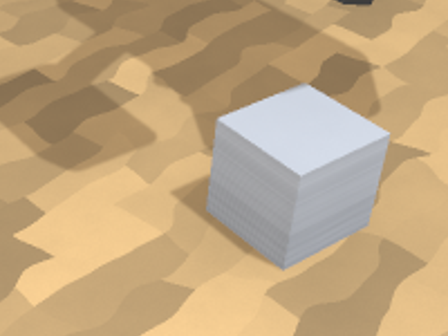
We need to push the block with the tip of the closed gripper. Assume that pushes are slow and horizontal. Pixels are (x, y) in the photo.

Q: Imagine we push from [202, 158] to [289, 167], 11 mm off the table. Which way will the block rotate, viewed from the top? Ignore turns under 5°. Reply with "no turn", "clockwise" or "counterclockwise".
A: clockwise
